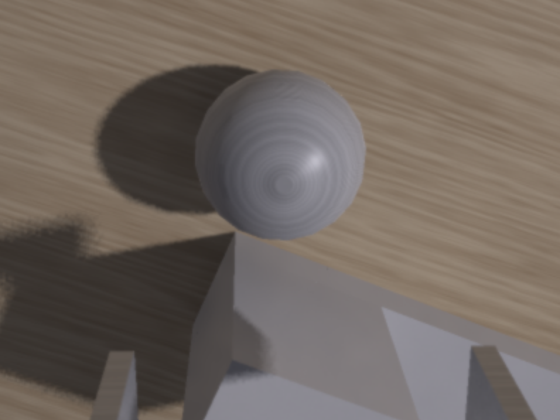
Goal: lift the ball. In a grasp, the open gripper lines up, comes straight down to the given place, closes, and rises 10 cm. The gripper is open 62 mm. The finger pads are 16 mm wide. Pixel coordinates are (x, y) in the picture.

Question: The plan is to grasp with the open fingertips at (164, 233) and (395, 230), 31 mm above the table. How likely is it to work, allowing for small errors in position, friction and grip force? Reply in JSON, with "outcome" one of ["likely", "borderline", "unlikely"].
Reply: {"outcome": "unlikely"}
